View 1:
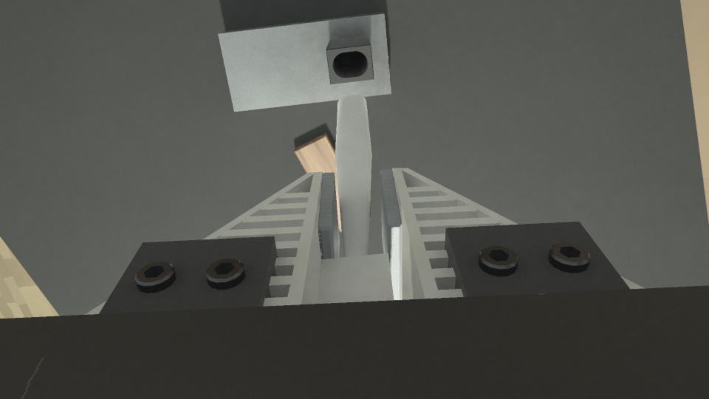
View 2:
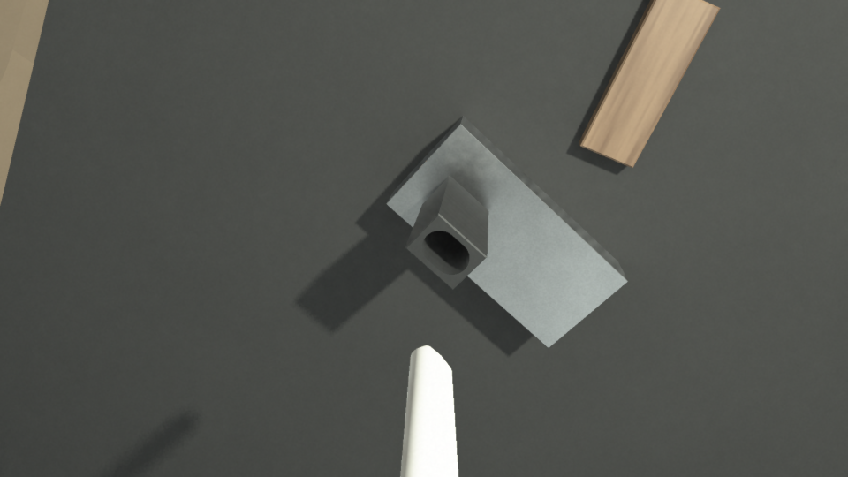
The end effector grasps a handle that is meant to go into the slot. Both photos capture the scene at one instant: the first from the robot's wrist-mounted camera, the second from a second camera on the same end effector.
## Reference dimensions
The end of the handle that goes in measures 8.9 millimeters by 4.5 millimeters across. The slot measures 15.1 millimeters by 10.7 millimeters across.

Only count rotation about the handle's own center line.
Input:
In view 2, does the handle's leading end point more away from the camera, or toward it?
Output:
away
